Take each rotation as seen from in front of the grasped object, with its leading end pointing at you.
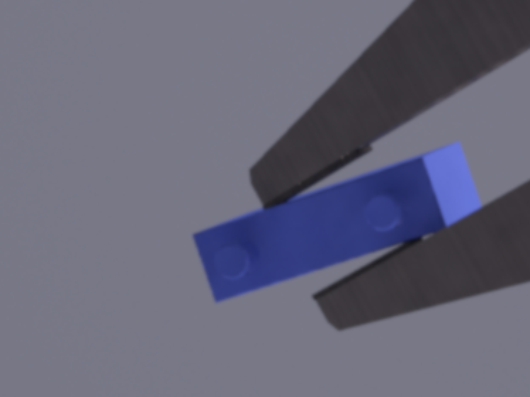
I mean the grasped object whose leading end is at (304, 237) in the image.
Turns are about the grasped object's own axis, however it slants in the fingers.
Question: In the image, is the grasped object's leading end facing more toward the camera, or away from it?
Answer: Toward
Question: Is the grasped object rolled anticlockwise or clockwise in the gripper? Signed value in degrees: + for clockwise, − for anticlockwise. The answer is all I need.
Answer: 11
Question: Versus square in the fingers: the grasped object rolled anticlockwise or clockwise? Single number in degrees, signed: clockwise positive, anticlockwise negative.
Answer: 11
